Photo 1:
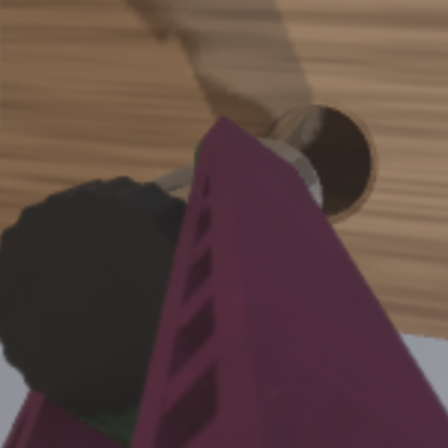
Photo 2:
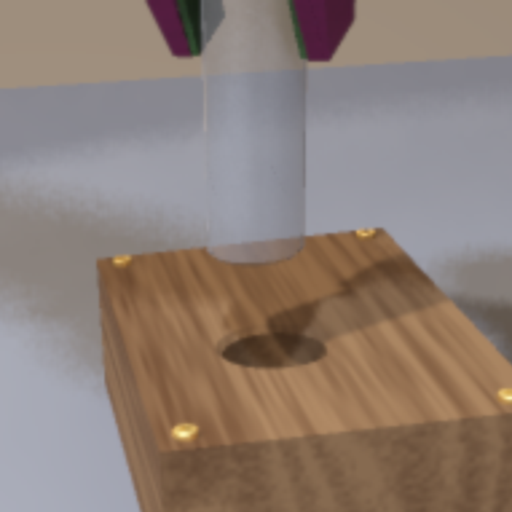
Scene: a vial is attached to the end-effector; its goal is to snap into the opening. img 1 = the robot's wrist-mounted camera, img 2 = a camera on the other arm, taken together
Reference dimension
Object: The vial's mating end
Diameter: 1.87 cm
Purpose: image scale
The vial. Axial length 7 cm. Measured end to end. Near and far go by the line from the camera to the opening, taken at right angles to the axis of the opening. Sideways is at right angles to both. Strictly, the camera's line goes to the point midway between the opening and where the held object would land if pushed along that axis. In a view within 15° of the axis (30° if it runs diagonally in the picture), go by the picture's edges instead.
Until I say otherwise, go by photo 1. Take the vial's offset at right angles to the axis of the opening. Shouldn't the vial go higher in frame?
Yes
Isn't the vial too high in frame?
No
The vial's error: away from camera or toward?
Away from the camera.
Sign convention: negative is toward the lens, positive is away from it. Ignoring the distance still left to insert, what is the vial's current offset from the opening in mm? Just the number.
4.0
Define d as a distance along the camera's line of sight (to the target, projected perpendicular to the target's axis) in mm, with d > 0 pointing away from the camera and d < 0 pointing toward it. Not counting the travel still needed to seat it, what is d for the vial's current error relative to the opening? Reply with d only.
4.0
